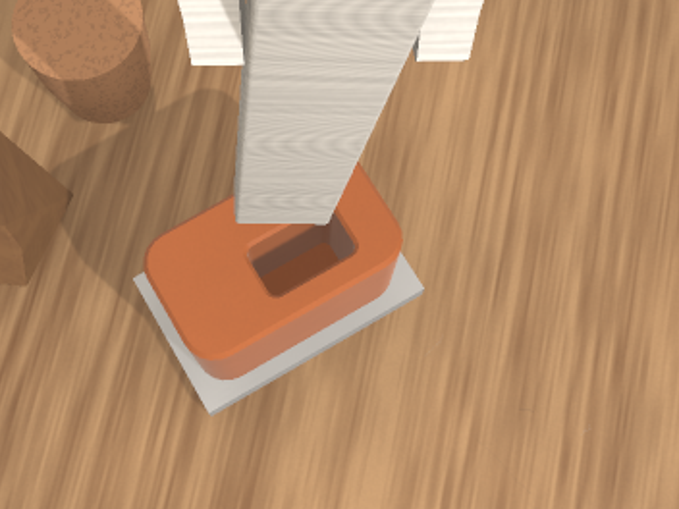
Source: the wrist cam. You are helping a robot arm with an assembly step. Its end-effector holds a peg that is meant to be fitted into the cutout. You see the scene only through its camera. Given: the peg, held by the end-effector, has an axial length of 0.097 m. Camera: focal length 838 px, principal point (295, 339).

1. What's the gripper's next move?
Swing the peg's back end 6.1° to the left and 4.7° further from the camera, pivoting on its tip. Roll it 29.3° anticlockwise, as seen from its back end. Move the peg 3 mm to the right and 7 mm nearer to the camera. Then guide it straight in.
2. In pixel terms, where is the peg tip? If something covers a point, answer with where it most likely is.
(281, 201)
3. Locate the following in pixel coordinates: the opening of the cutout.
(300, 249)
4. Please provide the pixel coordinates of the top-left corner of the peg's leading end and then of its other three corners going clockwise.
(239, 181), (322, 182), (323, 221), (239, 220)
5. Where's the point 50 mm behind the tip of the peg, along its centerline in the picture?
(306, 101)
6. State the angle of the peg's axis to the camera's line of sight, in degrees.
17.7°
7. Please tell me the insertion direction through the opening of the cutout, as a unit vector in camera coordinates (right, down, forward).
[0.02, 0.21, 0.98]
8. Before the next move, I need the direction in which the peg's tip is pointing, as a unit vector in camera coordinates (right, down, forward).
[-0.09, 0.14, 0.99]
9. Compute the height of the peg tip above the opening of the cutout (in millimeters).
13 mm
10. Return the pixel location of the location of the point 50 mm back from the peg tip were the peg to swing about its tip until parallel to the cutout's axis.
(269, 77)
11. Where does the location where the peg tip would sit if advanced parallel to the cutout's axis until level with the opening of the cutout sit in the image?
(283, 222)
